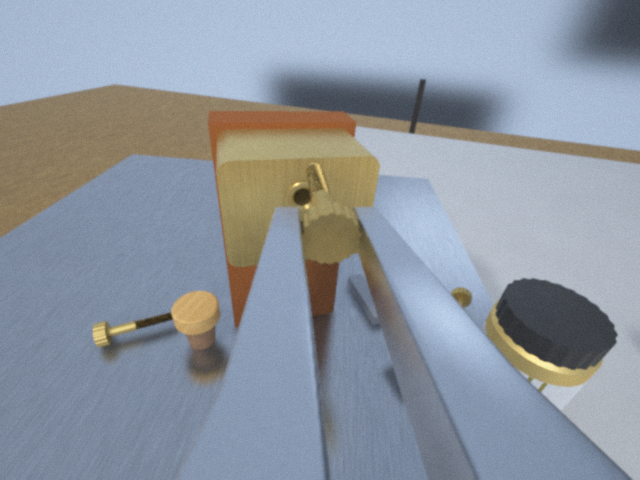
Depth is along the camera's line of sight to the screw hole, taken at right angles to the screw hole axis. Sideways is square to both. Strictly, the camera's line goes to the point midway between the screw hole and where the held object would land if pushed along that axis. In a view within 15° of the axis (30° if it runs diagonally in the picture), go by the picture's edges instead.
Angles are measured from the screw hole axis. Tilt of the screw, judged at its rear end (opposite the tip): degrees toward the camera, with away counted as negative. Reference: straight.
4.6°

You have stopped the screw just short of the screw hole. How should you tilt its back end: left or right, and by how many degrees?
Right, 7.3°

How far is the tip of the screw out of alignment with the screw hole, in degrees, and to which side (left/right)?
7.3 degrees, right

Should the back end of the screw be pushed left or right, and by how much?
Right, 7.3°

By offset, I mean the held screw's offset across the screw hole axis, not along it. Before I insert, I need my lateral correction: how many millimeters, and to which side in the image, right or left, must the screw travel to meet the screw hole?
8.4 mm, left

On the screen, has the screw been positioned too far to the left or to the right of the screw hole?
It has been positioned too far to the right.

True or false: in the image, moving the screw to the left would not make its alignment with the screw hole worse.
True

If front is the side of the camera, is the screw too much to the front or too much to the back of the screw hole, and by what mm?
Too much to the front, 13.0 mm.

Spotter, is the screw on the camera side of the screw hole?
Yes

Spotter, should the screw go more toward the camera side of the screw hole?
No
